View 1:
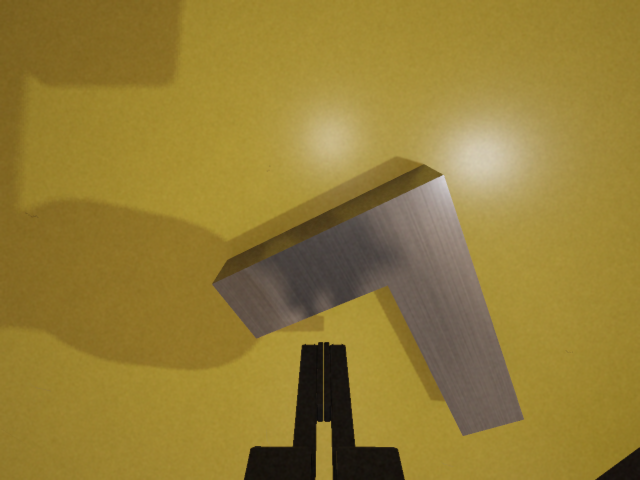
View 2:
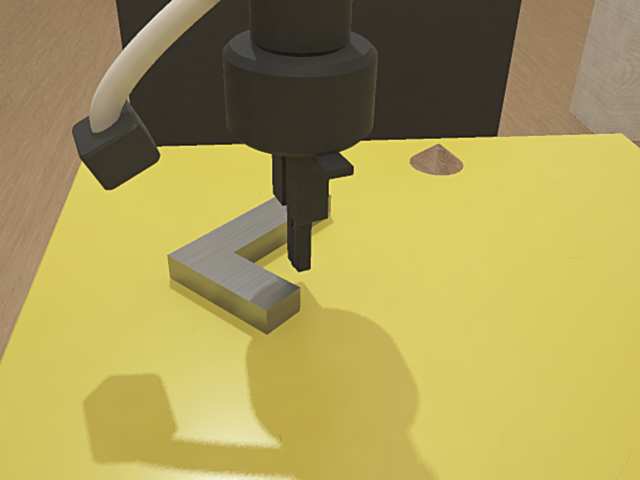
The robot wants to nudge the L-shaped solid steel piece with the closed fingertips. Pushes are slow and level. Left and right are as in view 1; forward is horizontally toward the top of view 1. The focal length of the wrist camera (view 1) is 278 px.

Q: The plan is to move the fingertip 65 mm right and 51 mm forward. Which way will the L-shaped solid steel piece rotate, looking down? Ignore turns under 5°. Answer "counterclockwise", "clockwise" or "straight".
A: clockwise
